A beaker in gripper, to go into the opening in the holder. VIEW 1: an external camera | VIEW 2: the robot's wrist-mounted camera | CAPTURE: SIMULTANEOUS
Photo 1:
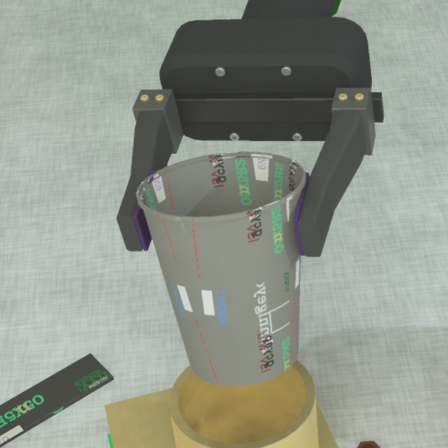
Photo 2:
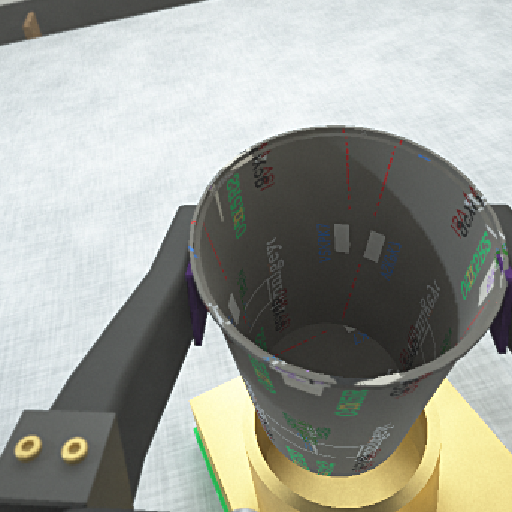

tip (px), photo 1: [244, 355]
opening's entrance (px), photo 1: [242, 395]
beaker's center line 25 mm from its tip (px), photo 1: [238, 310]
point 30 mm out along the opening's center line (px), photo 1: [236, 349]
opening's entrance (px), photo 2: [338, 416]
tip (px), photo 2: [331, 392]
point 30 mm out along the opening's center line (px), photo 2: [334, 364]
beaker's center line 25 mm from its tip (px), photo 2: [333, 358]
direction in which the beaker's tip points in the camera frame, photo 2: [0.08, 0.75, 0.66]
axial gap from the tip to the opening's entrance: 22 mm
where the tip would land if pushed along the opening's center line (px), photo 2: [334, 429]
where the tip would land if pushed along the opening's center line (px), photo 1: [247, 388]
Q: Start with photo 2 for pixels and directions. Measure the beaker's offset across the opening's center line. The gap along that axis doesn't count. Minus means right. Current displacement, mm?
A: 2 mm
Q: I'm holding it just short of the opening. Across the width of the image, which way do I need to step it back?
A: To the right.
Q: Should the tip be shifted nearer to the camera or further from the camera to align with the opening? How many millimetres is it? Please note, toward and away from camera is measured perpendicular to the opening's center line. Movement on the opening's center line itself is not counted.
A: 5 mm further
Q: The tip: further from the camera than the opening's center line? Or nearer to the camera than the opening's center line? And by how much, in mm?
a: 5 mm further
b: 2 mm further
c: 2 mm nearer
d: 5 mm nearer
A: d
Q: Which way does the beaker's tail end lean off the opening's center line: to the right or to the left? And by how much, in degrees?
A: 4° right
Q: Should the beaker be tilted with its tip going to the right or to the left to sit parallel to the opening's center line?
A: right
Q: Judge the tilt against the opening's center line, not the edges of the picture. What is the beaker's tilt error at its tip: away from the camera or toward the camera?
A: The tip is off by 11° away from the camera.
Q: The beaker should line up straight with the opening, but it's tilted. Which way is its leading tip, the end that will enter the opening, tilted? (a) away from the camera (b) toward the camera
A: a
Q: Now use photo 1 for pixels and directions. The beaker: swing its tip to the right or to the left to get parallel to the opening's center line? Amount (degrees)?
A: 1° left
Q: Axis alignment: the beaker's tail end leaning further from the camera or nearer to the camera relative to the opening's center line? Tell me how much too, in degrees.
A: 12° further
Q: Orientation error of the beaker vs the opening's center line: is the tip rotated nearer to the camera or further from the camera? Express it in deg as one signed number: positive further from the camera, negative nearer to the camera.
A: -12
